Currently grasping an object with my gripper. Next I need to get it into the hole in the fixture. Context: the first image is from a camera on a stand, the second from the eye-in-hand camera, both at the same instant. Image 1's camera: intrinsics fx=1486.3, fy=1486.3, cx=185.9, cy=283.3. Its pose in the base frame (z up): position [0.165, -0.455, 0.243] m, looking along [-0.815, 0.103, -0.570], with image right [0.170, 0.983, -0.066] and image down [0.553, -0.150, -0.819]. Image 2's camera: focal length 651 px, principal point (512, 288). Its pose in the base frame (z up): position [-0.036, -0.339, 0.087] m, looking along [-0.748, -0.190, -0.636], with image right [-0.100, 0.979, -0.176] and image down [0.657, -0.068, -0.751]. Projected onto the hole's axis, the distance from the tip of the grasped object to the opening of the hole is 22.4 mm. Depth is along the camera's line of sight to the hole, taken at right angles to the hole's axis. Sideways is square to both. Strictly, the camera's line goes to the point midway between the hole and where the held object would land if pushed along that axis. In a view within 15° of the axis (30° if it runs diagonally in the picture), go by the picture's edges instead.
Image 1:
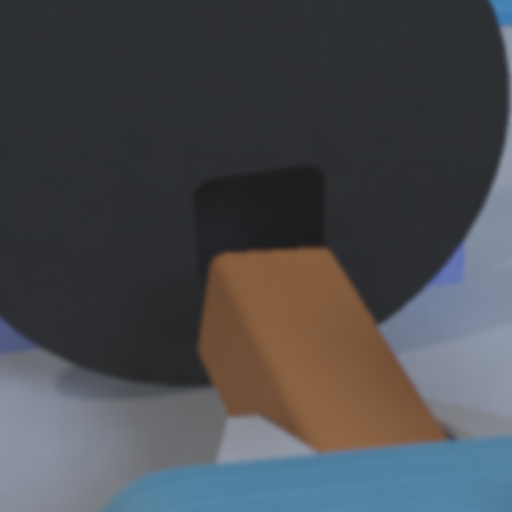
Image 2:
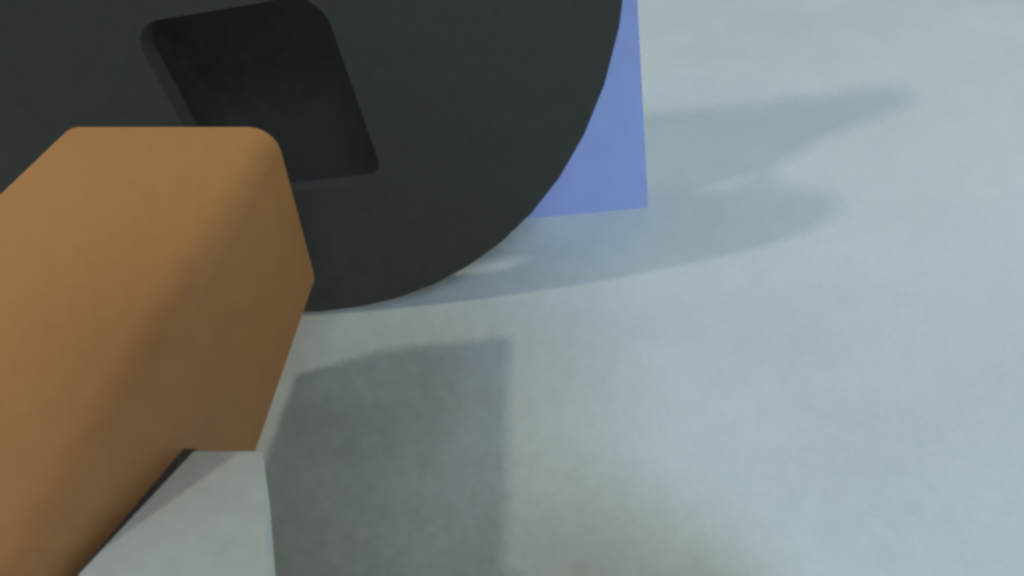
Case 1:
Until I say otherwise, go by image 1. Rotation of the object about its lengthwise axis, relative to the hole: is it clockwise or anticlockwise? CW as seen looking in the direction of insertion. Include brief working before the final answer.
Across its tip, its midline runs from (204, 308) to (324, 300)
Matched to the hole, that would run from (203, 317) to (325, 291)
So it's rolled about 10° clockwise
Final answer: clockwise
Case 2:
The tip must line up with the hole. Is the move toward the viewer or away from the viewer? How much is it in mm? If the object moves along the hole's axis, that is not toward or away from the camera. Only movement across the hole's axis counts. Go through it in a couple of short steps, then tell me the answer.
Image 1: tip at (265, 304), hole at (261, 229)
Image 2: tip at (199, 217), hole at (265, 108)
Let g be the gap along the axis, d the offset away from image 1's camera, and s the offset to the right in image 1
s ≈ -5.7 mm
In image 1 it looks 16.5 mm out along the axis: 0.56 g + 0.83 d + 0.01 s = 16.5
In image 2 it looks 2.7 mm across the axis (right is positive): 0.95 d + 0.31 s = 2.7
Solving: g = 22.6 mm, d = 4.7 mm
Final answer: 4.7 mm toward
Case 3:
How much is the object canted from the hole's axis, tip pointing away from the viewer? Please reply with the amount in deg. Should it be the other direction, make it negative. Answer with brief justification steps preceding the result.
Tip at (265, 304)
50 mm back along its center line: (339, 442)
If it were straight, that would be at (317, 442)
The difference has a component of 9.2 px away from the viewer
At about 3.59 px/mm, that's 9.2 / 3.59 = 2.6 mm
Its rear end leans asin(2.6 / 50) = 3° that way, so its tip points toward the viewer
Final answer: -3
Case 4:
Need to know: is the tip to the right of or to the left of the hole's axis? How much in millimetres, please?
5.7 mm left
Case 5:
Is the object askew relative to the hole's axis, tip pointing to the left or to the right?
left
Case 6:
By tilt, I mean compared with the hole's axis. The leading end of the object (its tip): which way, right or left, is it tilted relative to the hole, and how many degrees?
Left, 5°
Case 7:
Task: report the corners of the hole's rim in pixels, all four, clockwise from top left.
(191, 181), (326, 161), (327, 274), (199, 294)
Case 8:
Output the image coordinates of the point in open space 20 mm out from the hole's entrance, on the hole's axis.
(279, 274)
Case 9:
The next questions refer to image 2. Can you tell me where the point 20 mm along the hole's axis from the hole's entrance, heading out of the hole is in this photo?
(212, 170)
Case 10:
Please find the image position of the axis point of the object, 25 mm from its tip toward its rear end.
(125, 338)
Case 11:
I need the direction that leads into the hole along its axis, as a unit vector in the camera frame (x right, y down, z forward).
[0.10, -0.66, 0.75]
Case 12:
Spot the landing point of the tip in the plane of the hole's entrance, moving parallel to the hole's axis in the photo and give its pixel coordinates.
(258, 143)
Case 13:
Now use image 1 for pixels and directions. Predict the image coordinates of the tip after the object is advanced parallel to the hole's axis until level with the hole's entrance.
(245, 252)
